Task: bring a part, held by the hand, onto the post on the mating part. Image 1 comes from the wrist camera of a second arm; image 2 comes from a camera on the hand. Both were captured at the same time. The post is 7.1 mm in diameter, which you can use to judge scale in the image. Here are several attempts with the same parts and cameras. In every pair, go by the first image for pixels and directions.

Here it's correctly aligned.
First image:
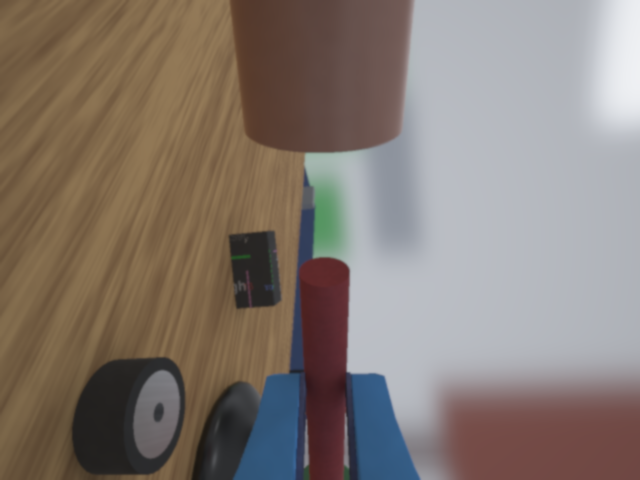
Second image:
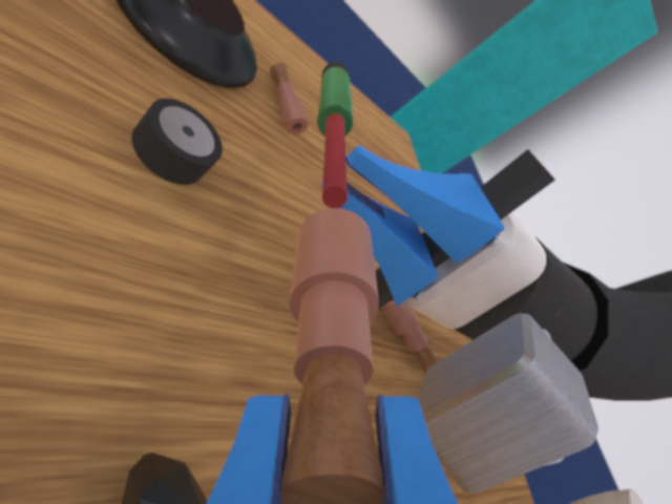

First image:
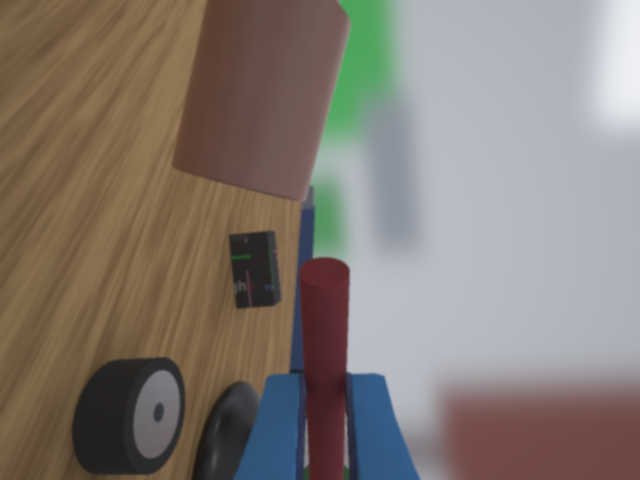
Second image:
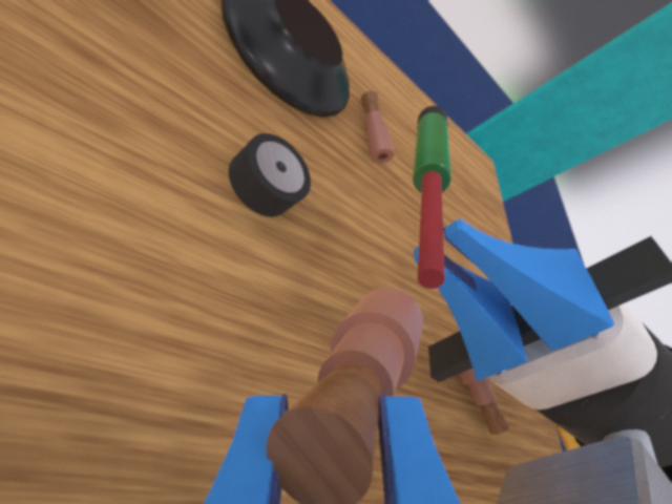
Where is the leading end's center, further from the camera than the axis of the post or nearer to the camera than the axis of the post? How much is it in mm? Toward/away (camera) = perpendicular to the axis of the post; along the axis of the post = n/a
Further, 4.6 mm
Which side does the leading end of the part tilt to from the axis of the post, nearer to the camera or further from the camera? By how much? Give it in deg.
Nearer, 22°
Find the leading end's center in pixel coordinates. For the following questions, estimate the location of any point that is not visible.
(240, 185)
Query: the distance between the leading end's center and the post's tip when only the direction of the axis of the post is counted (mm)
11.5 mm

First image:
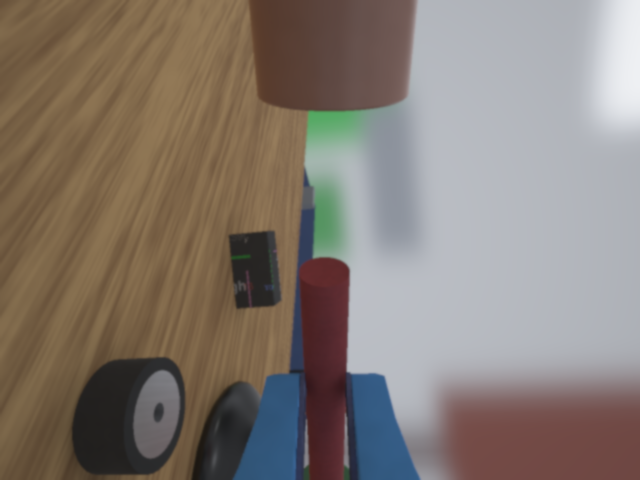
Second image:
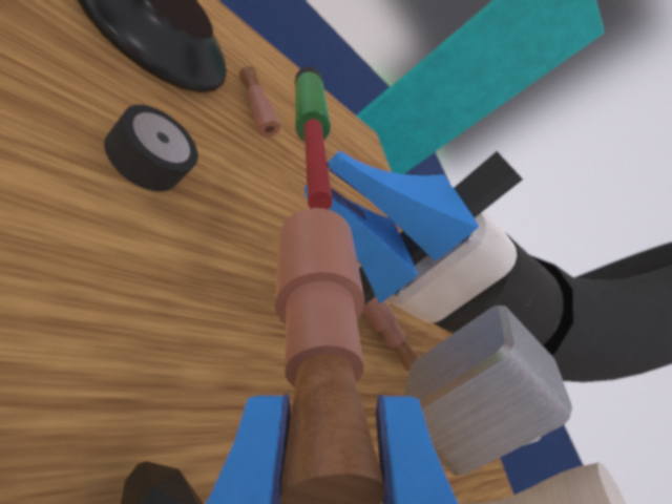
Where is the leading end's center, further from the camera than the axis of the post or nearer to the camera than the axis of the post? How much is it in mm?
Further, 4.0 mm
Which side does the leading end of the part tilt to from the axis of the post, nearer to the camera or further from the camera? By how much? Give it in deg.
0°
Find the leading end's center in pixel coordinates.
(332, 95)
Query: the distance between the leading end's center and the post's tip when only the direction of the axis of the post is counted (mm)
22.5 mm

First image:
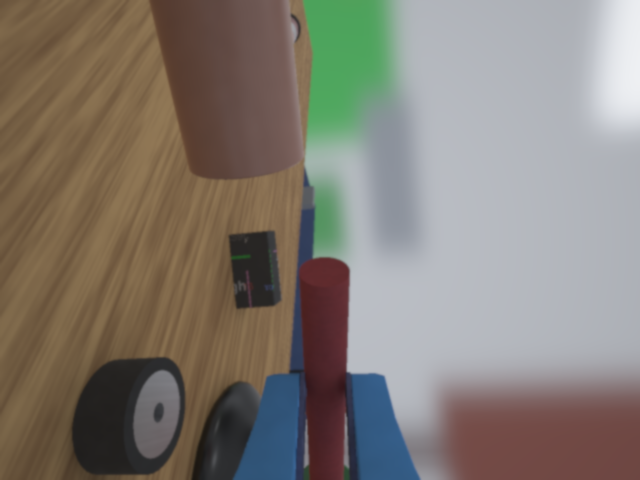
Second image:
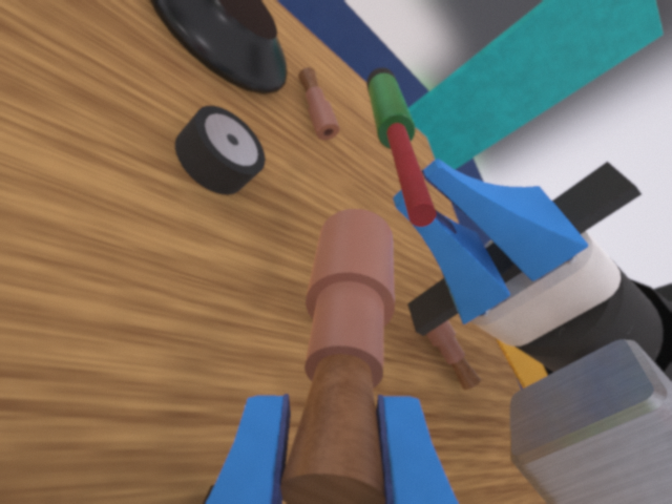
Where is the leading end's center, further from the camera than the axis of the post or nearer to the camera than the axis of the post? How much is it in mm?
Further, 14.7 mm
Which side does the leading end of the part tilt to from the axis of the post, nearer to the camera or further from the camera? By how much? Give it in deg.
Nearer, 4°
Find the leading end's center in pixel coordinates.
(247, 161)
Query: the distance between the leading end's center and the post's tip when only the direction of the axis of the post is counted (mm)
11.1 mm

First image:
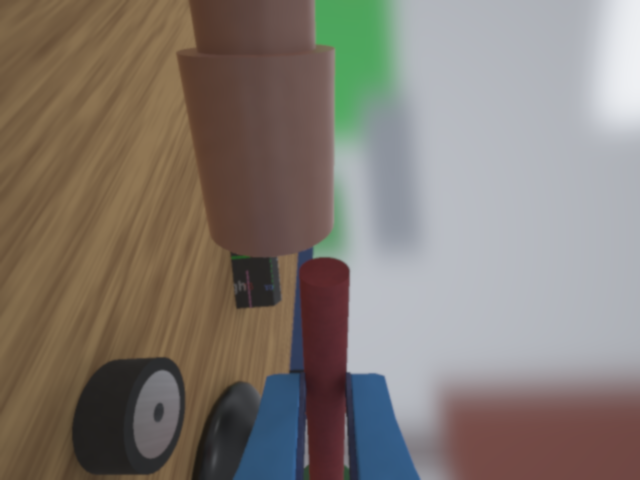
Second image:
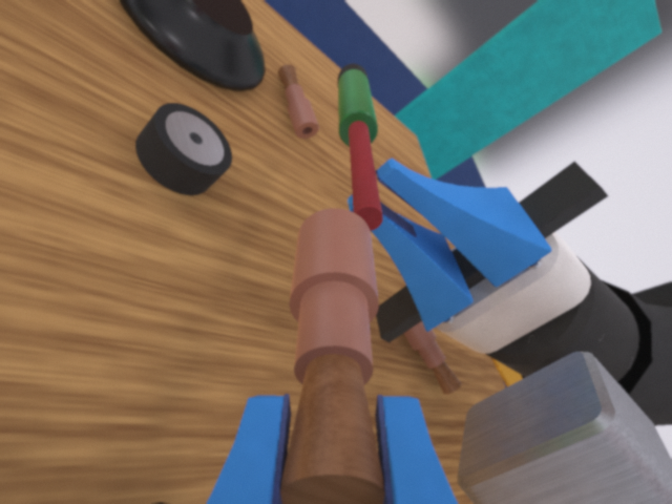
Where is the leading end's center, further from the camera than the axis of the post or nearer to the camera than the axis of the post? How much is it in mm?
Further, 5.2 mm
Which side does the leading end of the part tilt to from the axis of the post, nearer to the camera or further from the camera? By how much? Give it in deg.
0°
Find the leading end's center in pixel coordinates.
(272, 224)
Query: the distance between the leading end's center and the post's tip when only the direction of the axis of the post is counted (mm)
4.9 mm
